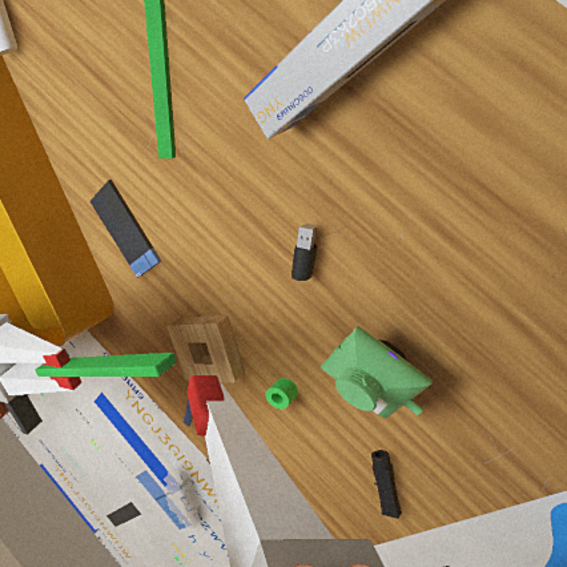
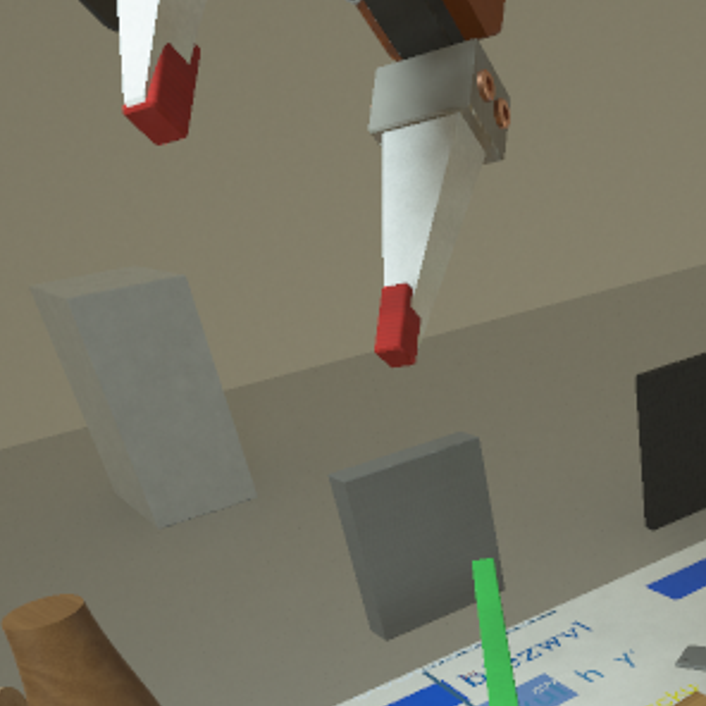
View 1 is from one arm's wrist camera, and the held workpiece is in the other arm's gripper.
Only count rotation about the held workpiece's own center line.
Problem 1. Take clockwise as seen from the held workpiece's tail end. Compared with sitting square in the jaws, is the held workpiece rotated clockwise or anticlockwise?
anticlockwise

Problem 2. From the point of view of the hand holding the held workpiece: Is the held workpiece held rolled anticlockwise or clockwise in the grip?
anticlockwise

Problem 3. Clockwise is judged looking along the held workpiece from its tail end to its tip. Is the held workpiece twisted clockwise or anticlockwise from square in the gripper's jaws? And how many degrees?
anticlockwise, 7 degrees

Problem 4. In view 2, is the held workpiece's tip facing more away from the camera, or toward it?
away
